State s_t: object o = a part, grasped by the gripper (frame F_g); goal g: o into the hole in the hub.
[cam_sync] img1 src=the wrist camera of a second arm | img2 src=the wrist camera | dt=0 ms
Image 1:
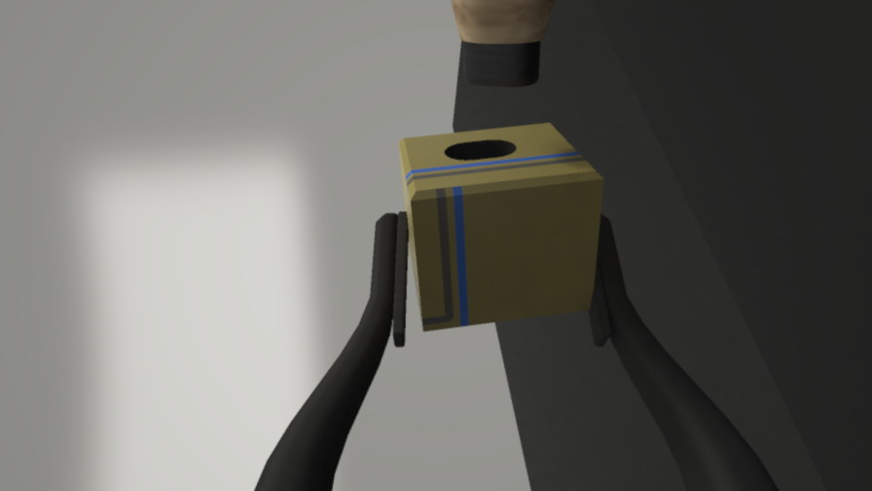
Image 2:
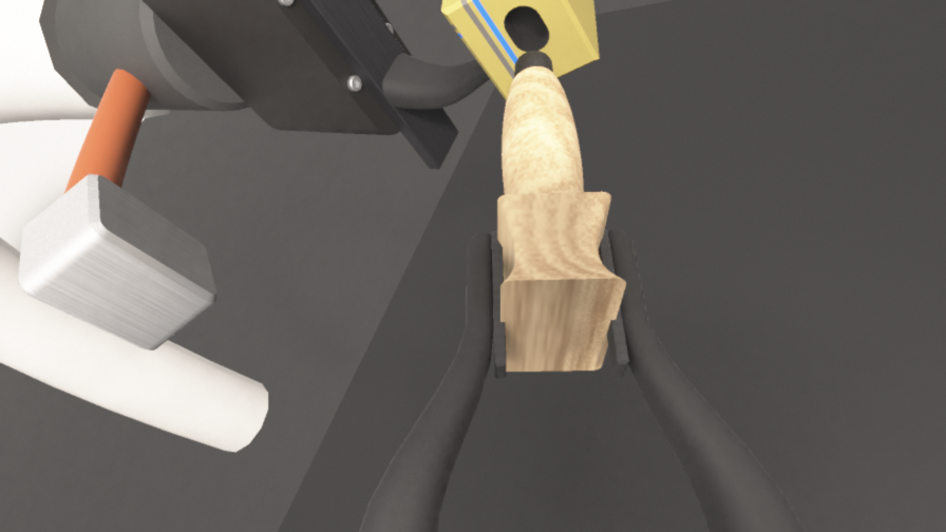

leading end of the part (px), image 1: (500, 81)
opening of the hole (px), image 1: (480, 149)
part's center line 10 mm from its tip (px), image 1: (502, 14)
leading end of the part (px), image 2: (532, 72)
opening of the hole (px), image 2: (526, 29)
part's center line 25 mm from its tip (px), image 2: (540, 152)
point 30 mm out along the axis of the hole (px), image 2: (525, 117)
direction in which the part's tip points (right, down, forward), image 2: [0.00, -0.81, 0.58]
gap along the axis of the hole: 11 mm
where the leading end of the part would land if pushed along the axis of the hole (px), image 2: (533, 42)
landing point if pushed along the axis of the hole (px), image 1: (501, 148)

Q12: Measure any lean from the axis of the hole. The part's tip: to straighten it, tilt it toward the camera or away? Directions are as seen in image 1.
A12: Away, by 3°.

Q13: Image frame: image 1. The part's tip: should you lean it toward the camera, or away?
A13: away

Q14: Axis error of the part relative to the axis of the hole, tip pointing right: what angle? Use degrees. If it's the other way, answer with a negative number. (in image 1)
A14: -1

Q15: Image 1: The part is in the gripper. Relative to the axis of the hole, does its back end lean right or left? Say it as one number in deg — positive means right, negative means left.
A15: +1

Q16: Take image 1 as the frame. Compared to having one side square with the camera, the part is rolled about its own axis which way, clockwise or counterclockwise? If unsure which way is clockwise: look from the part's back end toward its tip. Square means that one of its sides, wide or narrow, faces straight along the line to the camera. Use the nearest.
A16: clockwise

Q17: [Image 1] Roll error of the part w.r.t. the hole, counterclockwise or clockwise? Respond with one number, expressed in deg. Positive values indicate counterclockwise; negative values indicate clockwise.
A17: -31

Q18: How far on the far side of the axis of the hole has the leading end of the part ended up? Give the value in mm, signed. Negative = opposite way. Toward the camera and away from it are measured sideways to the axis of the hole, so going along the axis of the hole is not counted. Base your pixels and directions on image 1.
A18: 0

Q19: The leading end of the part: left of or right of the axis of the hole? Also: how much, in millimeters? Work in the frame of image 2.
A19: 1 mm right

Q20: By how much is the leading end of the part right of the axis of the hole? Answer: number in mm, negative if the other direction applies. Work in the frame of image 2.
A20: +1
